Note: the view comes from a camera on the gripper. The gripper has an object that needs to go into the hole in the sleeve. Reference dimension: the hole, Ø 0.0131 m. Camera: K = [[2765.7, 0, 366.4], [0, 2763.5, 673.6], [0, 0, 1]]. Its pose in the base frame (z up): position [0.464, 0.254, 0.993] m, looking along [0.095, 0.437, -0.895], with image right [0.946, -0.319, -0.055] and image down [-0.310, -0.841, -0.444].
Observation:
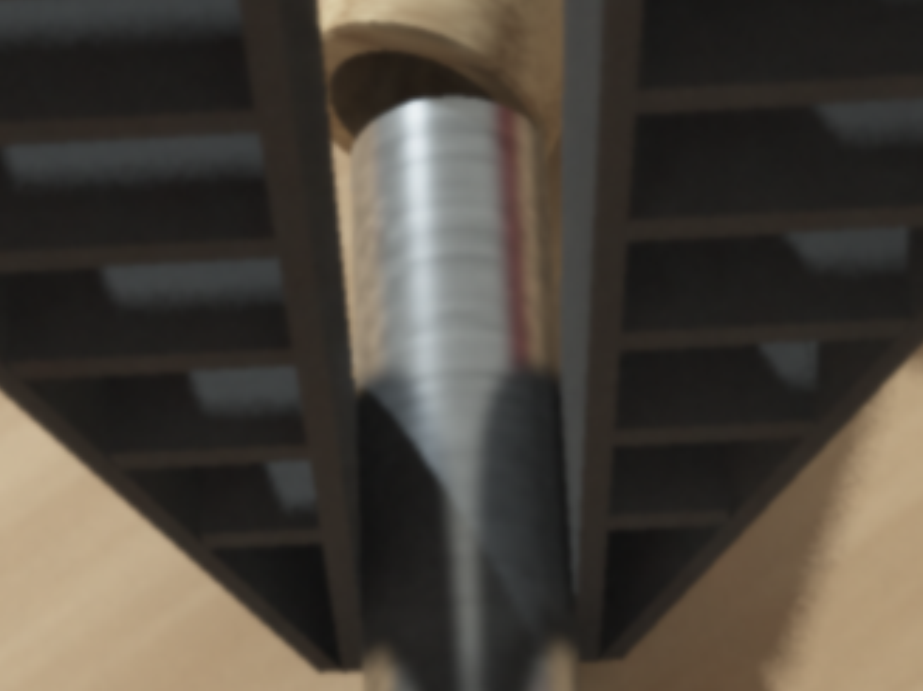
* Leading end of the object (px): (448, 160)
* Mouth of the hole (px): (420, 118)
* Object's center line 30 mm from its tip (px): (465, 559)
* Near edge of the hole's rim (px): (443, 64)
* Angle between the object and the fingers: 90 deg
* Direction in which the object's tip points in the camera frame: [-0.02, -0.89, 0.45]
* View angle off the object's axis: 53 deg
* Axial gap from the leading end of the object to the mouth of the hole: 2.5 mm
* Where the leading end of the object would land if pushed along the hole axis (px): (461, 130)
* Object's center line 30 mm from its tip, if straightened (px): (282, 539)
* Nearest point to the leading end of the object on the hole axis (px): (407, 147)
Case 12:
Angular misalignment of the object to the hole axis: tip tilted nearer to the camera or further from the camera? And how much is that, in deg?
Further, 7 deg
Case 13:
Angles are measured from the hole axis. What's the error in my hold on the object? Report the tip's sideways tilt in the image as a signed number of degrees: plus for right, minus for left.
-21°
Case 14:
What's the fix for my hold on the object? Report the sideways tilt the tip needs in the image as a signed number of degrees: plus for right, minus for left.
21°
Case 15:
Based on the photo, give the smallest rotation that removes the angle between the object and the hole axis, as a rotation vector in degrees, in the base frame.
[0, 0, -22]
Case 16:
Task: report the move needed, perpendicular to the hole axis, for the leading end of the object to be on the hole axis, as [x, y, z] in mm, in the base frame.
[-2.2, 1.8, 0.2]
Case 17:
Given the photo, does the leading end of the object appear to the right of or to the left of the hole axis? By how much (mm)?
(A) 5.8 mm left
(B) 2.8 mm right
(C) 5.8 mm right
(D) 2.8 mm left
B
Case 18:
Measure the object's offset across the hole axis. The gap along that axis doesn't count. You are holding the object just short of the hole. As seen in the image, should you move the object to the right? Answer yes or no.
No
